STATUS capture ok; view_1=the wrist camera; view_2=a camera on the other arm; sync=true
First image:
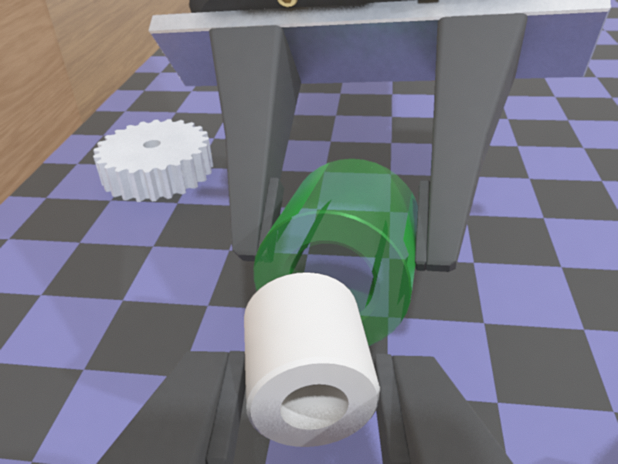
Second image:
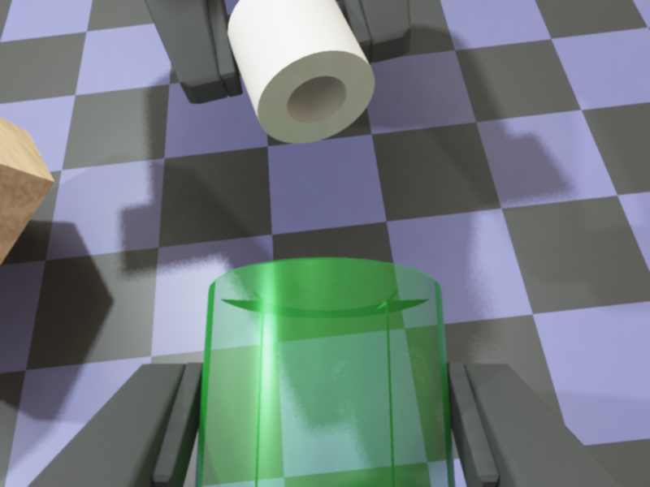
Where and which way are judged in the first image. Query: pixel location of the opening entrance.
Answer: (329, 285)

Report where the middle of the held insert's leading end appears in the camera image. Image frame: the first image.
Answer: (301, 317)

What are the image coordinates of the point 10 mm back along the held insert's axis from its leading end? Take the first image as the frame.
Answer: (308, 367)

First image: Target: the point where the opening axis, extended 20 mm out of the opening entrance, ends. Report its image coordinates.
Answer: (306, 346)

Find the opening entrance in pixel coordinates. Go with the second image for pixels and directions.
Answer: (324, 293)

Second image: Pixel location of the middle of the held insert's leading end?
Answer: (317, 100)

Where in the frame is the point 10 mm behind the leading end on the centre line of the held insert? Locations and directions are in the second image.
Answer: (295, 53)

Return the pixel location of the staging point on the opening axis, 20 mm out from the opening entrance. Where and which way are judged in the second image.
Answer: (324, 166)

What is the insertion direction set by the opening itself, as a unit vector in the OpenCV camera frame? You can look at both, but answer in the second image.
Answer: [0.00, 0.94, -0.34]

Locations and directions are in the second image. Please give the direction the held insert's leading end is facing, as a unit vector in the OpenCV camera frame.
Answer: [0.32, 0.82, -0.47]

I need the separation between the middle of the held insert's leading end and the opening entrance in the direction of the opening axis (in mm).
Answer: 25.4

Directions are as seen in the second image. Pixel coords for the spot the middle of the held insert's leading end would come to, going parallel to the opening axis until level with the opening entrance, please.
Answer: (316, 273)

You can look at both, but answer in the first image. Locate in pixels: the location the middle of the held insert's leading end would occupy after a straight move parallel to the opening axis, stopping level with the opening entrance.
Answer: (333, 243)

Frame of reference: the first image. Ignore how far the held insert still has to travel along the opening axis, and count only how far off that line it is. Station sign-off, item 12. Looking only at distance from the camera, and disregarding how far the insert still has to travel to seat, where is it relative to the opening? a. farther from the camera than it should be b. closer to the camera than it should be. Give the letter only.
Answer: b

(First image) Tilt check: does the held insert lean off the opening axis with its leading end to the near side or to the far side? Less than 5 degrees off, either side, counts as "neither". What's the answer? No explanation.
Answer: neither

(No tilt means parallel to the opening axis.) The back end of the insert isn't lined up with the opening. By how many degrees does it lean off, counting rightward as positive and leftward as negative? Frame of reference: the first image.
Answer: +21°
